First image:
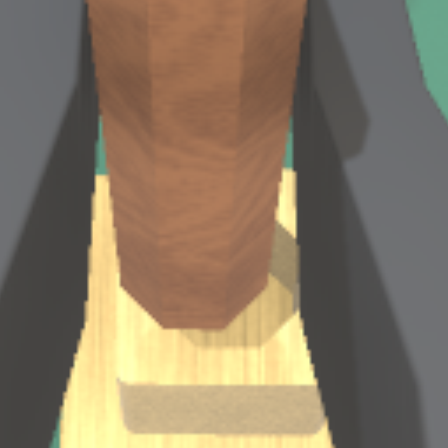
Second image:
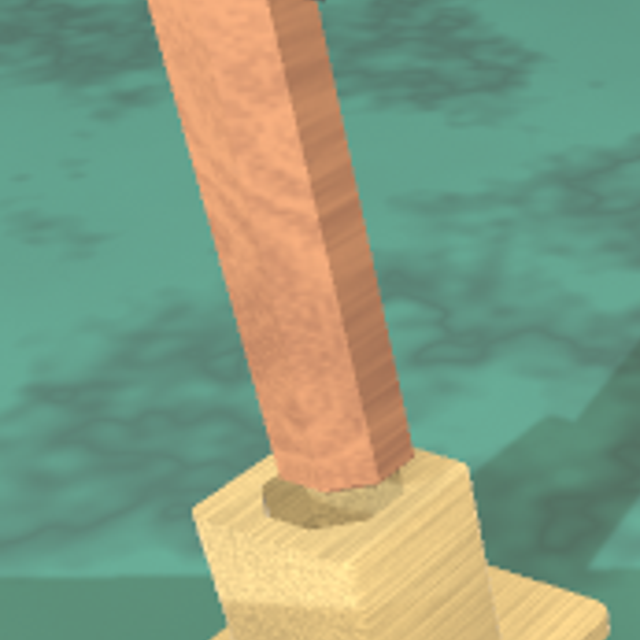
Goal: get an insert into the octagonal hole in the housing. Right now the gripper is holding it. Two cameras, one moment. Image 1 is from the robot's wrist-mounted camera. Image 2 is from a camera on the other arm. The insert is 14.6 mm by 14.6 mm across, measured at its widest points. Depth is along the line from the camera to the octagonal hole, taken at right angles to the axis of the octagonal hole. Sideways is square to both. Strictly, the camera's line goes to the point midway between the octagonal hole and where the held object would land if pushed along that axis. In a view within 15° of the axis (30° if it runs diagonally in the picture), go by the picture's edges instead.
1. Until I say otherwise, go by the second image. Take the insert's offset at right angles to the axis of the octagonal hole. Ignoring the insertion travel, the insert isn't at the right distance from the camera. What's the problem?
It's too close to the camera.
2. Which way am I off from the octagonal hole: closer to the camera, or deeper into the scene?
Closer to the camera.
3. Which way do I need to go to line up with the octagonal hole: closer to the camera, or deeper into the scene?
Deeper into the scene.
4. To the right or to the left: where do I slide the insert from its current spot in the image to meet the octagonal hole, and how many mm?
To the left, 2.3 mm
